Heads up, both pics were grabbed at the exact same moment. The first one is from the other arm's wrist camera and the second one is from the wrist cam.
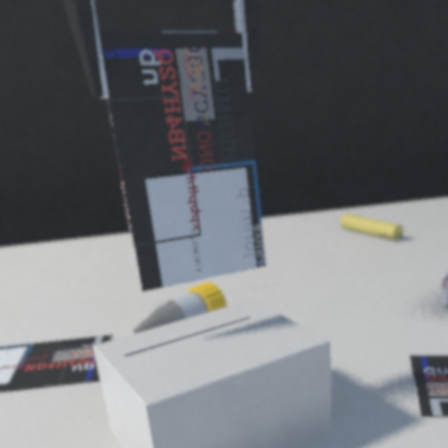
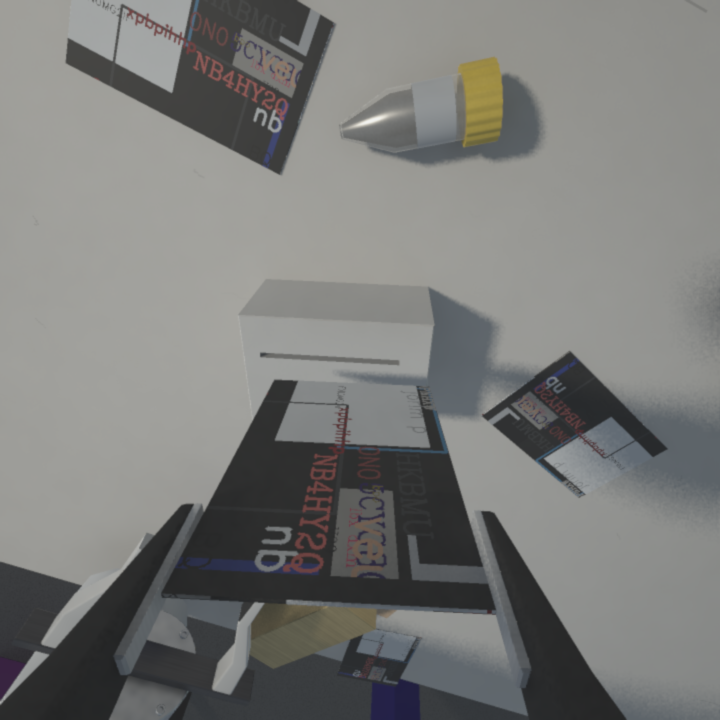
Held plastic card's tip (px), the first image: (206, 278)
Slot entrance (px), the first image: (191, 335)
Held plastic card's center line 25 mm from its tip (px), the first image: (197, 213)
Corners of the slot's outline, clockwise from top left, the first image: (123, 354), (249, 316), (252, 318), (125, 357)
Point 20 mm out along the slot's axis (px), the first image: (184, 288)
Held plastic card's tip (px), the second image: (351, 383)
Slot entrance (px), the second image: (329, 358)
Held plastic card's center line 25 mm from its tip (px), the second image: (347, 418)
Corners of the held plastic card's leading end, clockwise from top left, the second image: (278, 379), (425, 386), (425, 388), (278, 381)
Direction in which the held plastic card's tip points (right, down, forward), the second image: [0.03, -0.36, 0.93]
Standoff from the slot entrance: 20.5 mm
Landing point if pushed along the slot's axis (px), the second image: (356, 354)
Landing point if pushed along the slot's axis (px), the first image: (212, 326)

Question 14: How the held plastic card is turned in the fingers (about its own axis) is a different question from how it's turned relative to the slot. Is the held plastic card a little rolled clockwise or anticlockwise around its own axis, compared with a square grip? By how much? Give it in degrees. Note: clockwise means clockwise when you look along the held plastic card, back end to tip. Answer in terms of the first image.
Clockwise, 2 degrees

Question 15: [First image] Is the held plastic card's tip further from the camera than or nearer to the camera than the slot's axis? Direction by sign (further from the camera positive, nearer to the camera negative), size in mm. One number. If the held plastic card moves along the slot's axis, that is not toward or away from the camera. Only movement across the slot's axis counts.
6.7

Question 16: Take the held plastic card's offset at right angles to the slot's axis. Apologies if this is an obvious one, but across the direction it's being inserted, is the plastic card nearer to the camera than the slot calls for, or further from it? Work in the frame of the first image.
further

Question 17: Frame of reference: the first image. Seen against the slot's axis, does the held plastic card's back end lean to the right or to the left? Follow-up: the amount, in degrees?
Left, 1 degree

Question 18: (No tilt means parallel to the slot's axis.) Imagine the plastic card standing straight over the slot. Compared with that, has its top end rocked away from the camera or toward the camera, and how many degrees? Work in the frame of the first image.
Away from the camera, 10 degrees.

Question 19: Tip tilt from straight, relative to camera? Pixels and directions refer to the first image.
10° toward the camera.
